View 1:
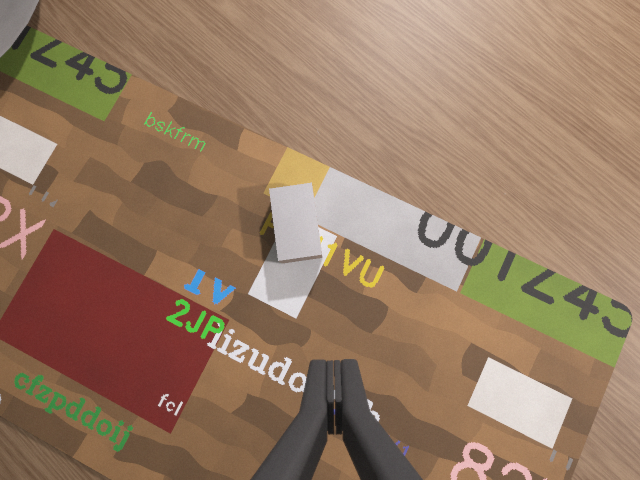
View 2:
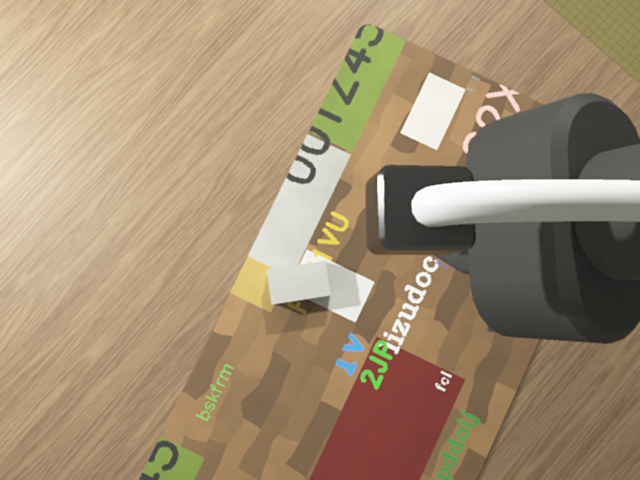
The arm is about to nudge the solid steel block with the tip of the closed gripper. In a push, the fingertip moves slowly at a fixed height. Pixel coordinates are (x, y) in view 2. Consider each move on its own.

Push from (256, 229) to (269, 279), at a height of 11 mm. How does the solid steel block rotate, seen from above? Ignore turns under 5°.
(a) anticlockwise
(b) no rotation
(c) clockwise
a

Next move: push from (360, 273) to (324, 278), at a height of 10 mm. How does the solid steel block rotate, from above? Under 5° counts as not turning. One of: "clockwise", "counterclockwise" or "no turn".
no turn

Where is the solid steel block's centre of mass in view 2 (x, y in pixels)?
(298, 282)

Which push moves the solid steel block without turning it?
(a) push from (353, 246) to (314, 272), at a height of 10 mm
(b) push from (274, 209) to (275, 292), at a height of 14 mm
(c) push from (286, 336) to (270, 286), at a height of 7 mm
(a)

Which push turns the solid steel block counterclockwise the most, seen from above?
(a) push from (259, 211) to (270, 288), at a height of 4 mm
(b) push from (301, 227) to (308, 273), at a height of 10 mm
(a)
